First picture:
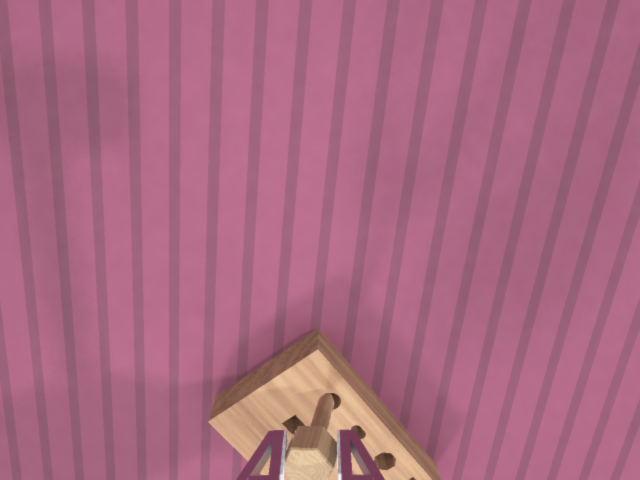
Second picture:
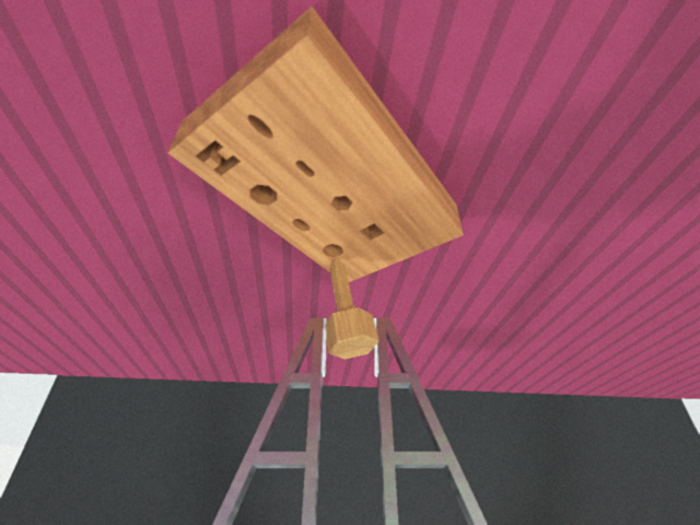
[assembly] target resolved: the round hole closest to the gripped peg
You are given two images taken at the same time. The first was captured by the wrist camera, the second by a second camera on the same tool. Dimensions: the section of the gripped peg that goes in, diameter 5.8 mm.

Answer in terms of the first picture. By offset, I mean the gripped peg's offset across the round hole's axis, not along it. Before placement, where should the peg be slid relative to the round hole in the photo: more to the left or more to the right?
It should be slid more to the right.
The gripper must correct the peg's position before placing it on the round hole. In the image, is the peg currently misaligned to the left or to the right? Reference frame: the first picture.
To the left
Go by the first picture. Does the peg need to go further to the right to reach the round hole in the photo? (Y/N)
Y
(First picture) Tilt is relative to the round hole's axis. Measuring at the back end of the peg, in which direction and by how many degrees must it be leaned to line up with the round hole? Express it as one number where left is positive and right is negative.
-10.7°
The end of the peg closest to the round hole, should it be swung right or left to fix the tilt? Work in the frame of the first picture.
It should be swung left.
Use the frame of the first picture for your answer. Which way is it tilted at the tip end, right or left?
right
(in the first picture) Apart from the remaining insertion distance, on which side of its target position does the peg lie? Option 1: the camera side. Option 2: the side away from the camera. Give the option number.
1
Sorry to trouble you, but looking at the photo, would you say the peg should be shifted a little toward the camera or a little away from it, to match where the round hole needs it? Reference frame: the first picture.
away
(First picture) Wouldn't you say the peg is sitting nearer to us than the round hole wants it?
Yes
